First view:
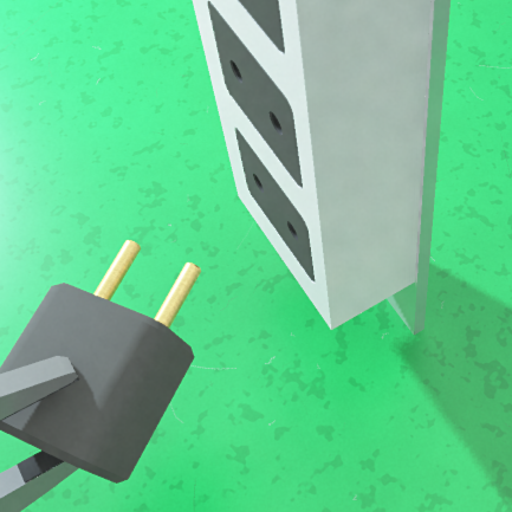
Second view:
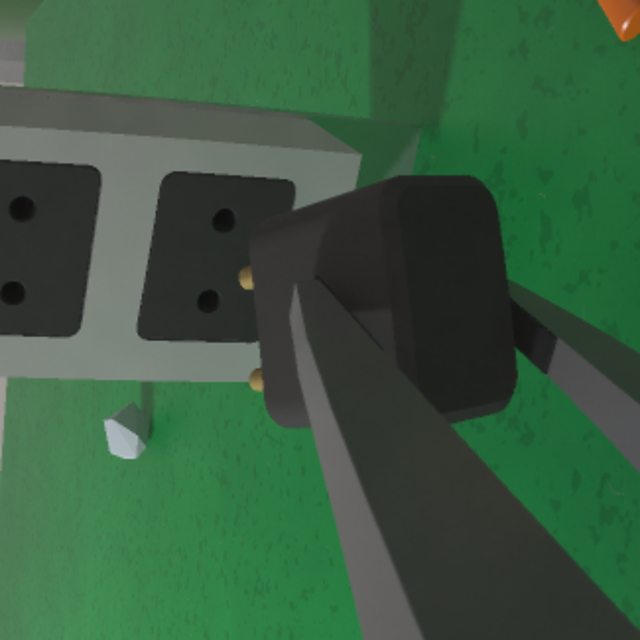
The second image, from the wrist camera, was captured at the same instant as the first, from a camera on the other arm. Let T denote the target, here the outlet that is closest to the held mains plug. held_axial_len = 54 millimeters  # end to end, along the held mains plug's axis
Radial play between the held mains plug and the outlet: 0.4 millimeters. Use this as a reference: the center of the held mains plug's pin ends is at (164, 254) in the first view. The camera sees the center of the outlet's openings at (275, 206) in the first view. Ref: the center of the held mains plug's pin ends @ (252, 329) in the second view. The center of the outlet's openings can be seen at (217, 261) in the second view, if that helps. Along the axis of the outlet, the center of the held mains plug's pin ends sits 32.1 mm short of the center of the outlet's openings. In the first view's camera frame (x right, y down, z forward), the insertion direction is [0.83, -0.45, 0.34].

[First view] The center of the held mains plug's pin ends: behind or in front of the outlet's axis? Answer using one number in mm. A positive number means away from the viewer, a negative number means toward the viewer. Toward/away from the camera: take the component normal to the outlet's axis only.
-3
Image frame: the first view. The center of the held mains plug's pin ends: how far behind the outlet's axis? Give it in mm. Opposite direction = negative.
-3
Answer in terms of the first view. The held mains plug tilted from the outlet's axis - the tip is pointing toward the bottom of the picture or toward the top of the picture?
up
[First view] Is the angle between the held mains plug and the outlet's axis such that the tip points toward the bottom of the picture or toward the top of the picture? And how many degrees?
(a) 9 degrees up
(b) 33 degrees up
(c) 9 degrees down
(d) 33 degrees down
b
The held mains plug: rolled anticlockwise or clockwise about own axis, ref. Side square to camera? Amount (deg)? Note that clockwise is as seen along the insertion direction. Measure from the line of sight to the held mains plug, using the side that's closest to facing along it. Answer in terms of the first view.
anticlockwise, 33 degrees
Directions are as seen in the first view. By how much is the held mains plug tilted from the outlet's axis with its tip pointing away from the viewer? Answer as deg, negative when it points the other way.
9
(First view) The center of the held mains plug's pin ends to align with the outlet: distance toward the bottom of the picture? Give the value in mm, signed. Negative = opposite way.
2
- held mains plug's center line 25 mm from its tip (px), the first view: (113, 341)
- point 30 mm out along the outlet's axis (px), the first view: (174, 257)
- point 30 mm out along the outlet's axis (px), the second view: (265, 324)
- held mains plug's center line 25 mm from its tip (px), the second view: (335, 316)
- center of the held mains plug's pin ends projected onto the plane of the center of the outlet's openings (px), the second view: (202, 261)
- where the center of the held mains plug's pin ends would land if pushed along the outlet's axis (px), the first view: (273, 199)
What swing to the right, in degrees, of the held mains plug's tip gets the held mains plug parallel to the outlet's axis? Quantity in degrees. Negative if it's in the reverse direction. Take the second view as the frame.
13
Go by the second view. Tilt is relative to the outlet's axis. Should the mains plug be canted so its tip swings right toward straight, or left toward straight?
Right
